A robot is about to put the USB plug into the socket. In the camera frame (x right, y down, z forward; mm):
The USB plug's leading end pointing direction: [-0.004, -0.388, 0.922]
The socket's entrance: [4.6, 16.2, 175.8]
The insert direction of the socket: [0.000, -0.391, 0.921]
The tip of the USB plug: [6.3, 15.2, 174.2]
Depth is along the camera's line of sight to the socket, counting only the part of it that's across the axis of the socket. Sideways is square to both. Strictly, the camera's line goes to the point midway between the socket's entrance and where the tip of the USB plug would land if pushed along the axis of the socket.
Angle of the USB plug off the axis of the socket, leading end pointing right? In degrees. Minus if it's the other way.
0
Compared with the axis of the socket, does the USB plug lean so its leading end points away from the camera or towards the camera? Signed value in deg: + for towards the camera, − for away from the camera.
0
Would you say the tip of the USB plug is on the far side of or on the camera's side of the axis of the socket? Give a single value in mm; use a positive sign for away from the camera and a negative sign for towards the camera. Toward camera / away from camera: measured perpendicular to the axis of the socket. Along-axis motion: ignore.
-1.5
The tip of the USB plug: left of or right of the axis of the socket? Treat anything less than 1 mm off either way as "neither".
Right
